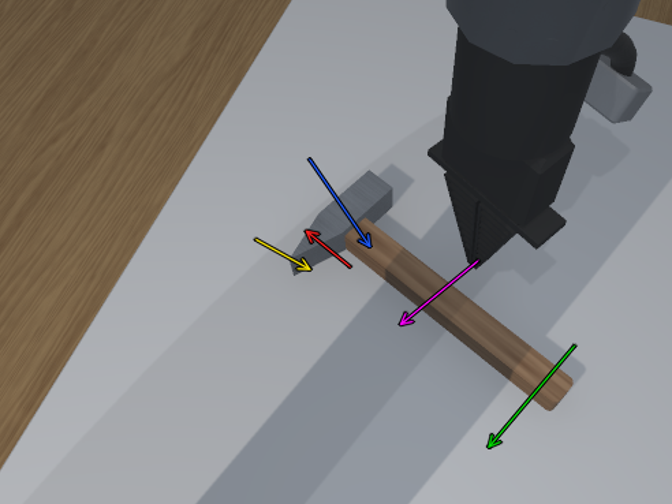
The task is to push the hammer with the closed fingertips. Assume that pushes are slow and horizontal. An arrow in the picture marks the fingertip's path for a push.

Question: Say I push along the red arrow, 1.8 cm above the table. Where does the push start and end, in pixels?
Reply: From (350, 266) to (306, 231)

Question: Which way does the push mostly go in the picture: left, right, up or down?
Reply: left

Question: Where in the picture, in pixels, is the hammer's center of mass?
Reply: (358, 229)

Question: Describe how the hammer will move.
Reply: It slides, and turns clockwise by about 25° (seen from above).
